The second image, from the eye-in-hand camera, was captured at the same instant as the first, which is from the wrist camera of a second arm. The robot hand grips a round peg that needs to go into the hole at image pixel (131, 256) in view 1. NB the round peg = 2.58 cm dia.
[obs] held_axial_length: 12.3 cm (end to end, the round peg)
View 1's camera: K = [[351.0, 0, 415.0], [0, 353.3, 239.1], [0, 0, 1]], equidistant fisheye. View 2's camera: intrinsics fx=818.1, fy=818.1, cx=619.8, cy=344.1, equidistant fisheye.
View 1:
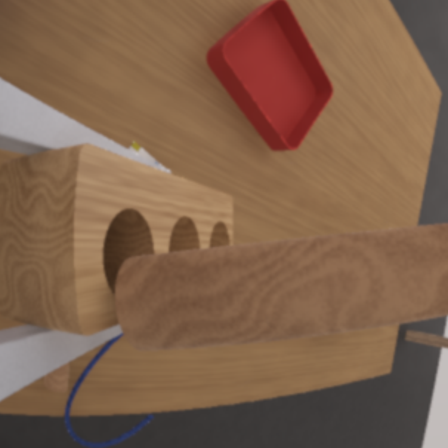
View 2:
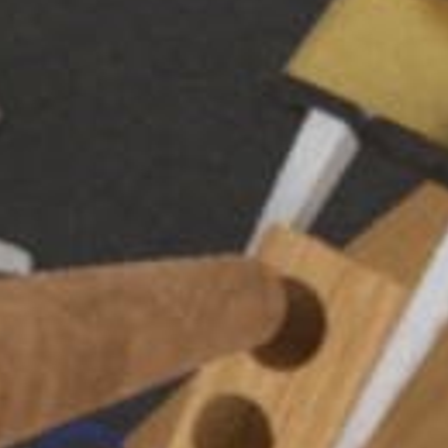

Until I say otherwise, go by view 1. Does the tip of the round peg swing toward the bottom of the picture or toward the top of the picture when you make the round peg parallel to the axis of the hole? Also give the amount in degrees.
up, 7°

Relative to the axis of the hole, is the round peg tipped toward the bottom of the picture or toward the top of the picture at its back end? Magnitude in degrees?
up, 7°

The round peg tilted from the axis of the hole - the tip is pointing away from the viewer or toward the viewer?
toward

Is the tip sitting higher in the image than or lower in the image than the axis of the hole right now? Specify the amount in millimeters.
lower, 13 mm

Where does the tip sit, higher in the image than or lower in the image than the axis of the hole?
lower
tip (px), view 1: (138, 303)
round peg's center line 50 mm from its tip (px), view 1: (307, 287)
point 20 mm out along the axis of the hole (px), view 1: (188, 257)
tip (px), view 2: (242, 301)
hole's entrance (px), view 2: (282, 324)
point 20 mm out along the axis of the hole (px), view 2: (253, 320)
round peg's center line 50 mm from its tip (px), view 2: (157, 321)
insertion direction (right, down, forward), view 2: [-0.02, 0.02, 1.00]
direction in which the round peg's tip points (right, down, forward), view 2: [-0.06, -0.13, 0.99]
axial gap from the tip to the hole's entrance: 2 mm
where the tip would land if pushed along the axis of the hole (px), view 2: (246, 302)
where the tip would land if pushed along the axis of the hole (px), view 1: (132, 303)

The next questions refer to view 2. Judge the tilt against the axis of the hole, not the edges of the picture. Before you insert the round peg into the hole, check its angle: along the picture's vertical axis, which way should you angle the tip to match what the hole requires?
Down

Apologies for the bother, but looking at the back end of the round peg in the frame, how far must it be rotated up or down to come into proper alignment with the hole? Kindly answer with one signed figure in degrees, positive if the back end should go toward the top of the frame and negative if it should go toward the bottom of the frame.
+9°

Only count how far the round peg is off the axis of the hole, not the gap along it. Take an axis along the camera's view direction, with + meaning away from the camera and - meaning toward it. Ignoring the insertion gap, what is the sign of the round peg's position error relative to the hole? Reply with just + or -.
+

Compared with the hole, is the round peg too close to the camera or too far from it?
Too far
